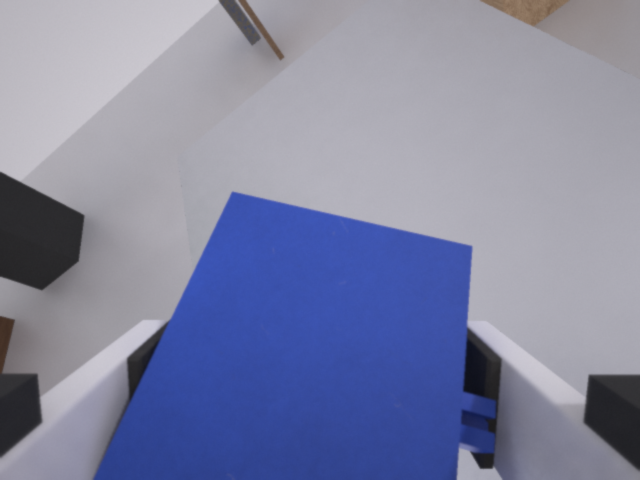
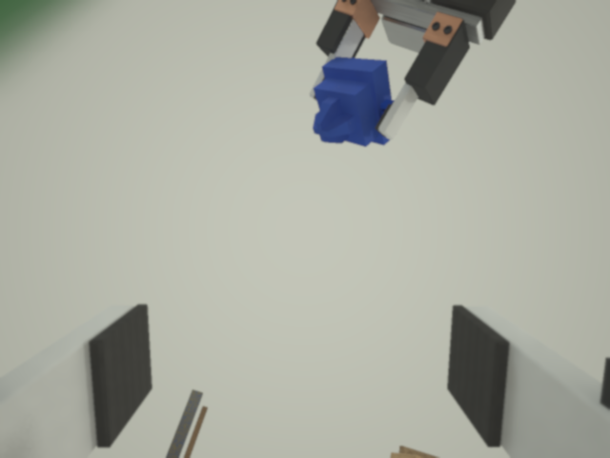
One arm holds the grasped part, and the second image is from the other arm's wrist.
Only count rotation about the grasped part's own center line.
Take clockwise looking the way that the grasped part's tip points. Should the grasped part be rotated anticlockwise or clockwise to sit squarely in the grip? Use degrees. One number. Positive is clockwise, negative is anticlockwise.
-14.9

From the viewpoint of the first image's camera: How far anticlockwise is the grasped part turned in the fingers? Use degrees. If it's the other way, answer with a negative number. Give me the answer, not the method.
-14.9
